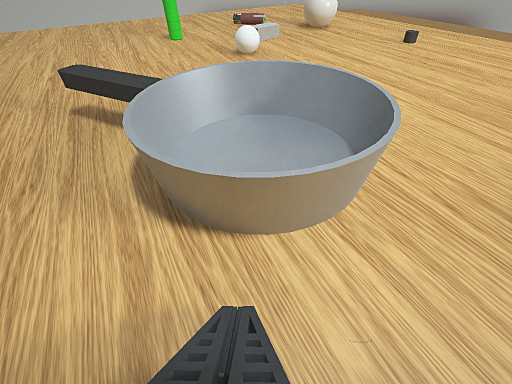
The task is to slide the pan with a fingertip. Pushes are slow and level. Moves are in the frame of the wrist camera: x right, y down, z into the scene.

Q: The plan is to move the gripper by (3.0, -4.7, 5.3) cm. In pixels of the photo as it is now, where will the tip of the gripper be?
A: (296, 192)

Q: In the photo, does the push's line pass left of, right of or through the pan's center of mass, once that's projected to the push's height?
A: Right of it

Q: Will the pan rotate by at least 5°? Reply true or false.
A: true
